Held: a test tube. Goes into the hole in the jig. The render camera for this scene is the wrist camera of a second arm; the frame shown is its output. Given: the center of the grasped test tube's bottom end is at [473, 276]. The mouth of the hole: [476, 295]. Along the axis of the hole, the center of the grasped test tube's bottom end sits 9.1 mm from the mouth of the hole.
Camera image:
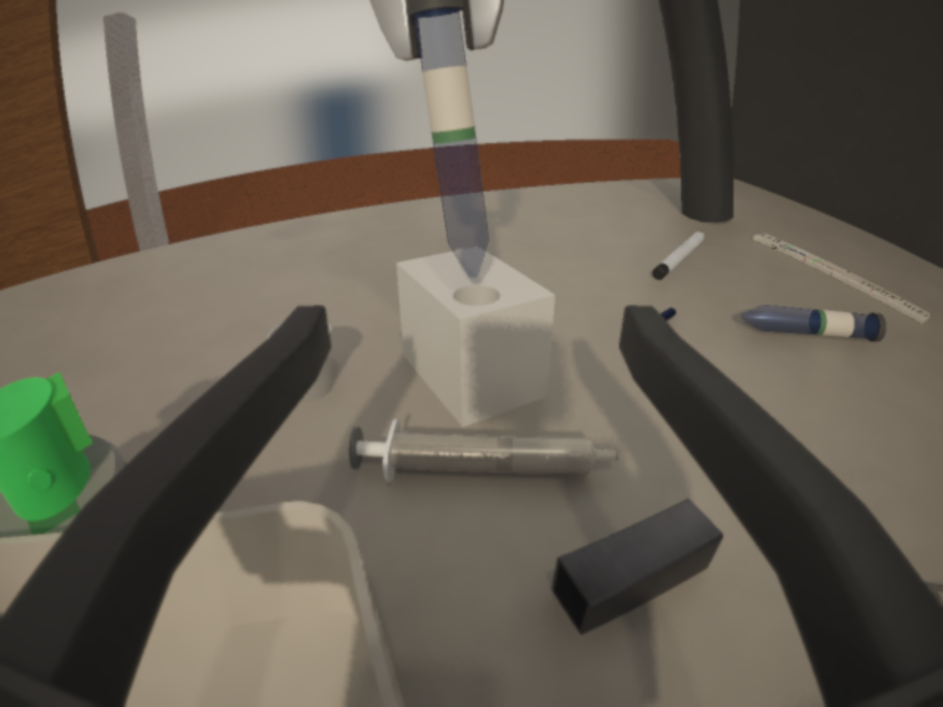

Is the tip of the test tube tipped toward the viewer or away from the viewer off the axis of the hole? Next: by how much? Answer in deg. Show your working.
If it were straight, the test tube would be seen about 67° from end-on
It's seen about 71° from end-on
Its back end leans 71 - 67 = 4° away from the viewer, so its tip points toward the viewer
Answer: toward, 4 degrees
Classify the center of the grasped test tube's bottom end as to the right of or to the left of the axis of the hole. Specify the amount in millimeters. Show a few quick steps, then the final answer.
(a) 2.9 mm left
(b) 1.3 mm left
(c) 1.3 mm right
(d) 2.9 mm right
Tip at [473, 276], hole at [476, 295]
Gap along the axis ≈ 9.1 mm
Pushed straight in, it lands at [473, 295]
Its miss has a component of 3.0 px to the left
Scale that way ≈ 2.37 px/mm
Offset = 3.0 / 2.37 = 1.3 mm
Answer: b
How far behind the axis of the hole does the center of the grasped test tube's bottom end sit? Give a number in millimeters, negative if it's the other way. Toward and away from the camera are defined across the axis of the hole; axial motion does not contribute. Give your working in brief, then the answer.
Tip at [473, 276], hole at [476, 295]
Gap along the axis ≈ 9.1 mm
Pushed straight in, it lands at [473, 295]
Its miss has a component of 0.8 px toward the viewer
Scale that way ≈ 1.02 px/mm
Offset = 0.8 / 1.02 = 0.8 mm
Answer: -0.8
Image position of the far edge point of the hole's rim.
[476, 285]
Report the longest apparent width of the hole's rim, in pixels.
47 px
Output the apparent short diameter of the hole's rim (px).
20 px
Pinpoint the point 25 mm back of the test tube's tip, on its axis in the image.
[465, 217]
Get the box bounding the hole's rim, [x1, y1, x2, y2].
[452, 285, 500, 305]
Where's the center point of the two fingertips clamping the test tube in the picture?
[444, 53]
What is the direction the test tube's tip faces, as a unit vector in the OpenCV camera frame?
[0.13, 0.88, 0.45]
